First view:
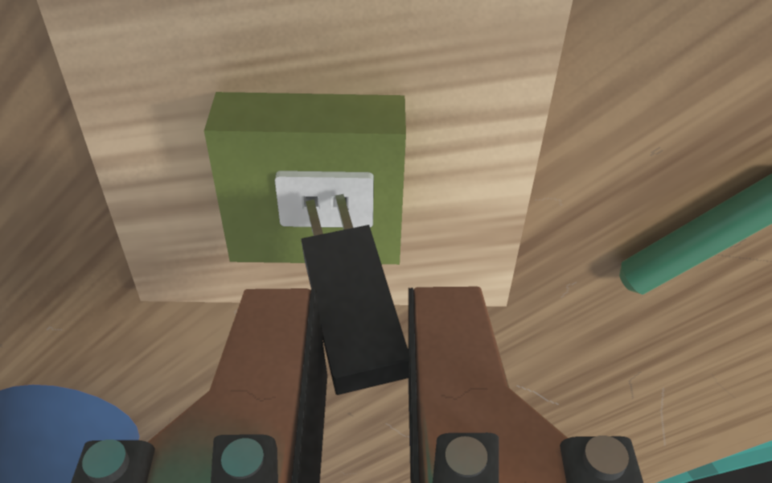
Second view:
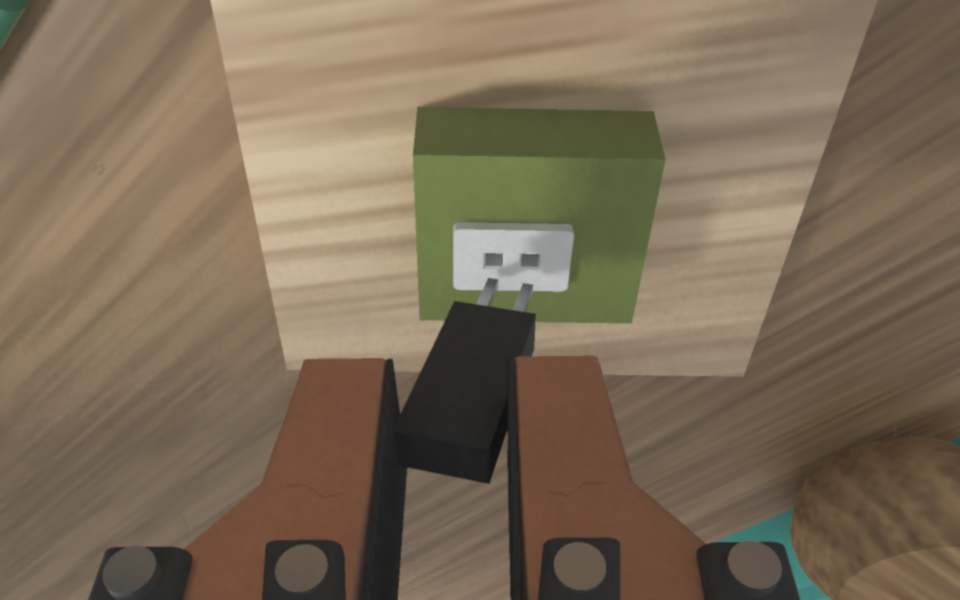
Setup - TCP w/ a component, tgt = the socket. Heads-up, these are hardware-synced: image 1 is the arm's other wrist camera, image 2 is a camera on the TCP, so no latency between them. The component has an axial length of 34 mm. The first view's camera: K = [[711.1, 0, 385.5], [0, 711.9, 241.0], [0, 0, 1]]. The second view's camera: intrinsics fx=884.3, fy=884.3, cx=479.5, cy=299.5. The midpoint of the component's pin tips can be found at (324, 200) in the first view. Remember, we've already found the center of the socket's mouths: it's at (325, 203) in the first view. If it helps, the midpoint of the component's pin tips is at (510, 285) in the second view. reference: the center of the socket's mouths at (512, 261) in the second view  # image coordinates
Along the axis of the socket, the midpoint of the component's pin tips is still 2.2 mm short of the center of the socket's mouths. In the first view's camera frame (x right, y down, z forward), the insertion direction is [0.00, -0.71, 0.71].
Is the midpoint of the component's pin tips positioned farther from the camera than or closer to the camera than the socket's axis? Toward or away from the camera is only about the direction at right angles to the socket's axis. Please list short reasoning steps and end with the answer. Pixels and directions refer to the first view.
The first view: tip at (324, 200), socket at (325, 203)
The second view: tip at (510, 285), socket at (512, 261)
Let g be the gap along the axis, d the offset away from the first view's camera, and s the offset to the right in the first view
s ≈ -0.1 mm
In the first view it looks -0.5 mm out along the axis: 0.67 g + 0.74 d = -0.5
In the second view it looks 3.4 mm out along the axis: 0.68 g - 0.72 d - 0.13 s = 3.4
Solving: g = 2.2 mm, d = -2.6 mm
Answer: closer
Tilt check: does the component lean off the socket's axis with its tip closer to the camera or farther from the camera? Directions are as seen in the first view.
closer
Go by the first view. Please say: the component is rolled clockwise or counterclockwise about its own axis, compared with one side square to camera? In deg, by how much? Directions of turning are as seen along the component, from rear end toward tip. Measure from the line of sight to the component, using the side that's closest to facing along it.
clockwise, 6°
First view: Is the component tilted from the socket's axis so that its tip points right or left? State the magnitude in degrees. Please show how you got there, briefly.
Tip at (324, 200)
30 mm back along its center line: (366, 352)
If it were straight, that would be at (311, 342)
The difference has a component of 56.2 px right
At about 6.98 px/mm, that's 56.2 / 6.98 = 8.1 mm
Its rear end leans asin(8.1 / 30) = 16° that way, so its tip points left
Answer: left, 16°
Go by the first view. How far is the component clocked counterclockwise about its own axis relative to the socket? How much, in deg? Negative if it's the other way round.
2
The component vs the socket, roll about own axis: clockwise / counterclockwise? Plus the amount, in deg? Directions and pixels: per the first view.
counterclockwise, 2°
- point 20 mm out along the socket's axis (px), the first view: (317, 289)
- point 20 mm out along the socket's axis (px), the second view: (515, 368)
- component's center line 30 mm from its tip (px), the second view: (451, 431)
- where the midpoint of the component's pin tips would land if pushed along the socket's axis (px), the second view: (510, 274)
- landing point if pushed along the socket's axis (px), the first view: (325, 191)
